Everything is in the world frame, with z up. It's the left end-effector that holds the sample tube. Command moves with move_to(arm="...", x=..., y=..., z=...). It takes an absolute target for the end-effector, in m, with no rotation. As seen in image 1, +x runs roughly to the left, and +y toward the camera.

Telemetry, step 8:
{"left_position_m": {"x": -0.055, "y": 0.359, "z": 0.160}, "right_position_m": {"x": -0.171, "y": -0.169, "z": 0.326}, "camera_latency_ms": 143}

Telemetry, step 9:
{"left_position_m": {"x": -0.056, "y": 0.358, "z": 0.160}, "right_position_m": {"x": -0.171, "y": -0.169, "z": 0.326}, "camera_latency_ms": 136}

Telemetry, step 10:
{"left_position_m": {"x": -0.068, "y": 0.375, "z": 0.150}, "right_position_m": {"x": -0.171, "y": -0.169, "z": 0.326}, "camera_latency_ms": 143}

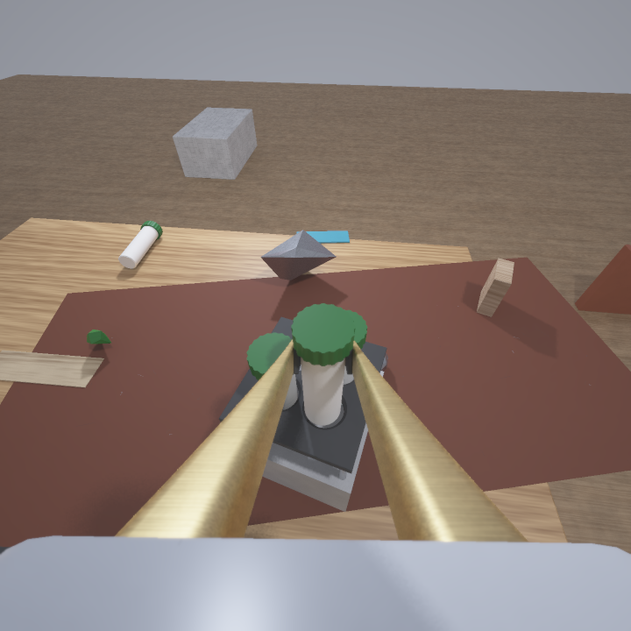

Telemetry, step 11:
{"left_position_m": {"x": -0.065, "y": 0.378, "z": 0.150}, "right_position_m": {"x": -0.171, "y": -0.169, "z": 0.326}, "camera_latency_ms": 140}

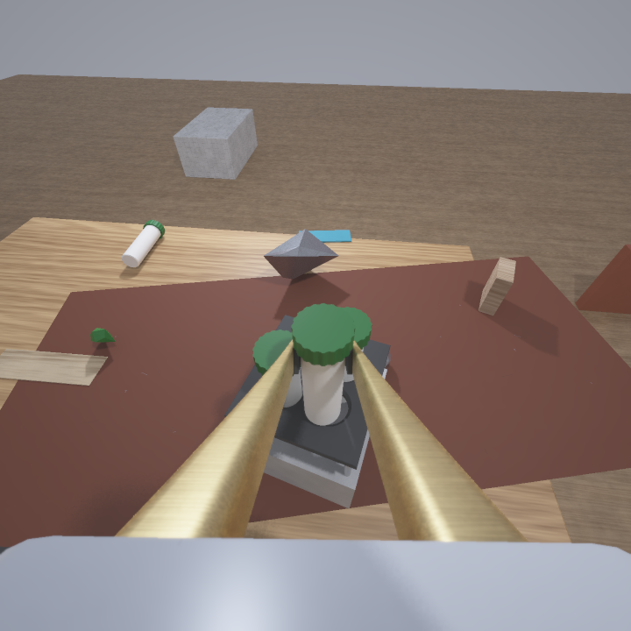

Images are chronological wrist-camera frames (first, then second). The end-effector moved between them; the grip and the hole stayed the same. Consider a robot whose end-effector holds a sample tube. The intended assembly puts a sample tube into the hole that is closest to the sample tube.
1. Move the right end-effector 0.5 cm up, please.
move_to(arm="right", x=-0.171, y=-0.169, z=0.331)
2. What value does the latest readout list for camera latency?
140 ms
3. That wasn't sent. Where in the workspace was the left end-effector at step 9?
{"x": -0.056, "y": 0.358, "z": 0.160}
